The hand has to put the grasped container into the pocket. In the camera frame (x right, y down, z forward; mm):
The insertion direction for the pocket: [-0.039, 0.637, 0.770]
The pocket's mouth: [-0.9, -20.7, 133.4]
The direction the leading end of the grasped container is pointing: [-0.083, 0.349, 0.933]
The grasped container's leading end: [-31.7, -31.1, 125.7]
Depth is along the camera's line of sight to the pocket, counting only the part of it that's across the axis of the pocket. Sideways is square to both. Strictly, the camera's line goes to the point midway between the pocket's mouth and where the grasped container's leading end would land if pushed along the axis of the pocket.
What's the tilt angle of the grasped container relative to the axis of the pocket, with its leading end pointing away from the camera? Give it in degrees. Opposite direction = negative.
19
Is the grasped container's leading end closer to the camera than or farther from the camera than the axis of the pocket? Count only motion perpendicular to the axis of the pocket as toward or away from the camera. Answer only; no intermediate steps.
Farther
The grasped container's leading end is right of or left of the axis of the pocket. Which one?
Left
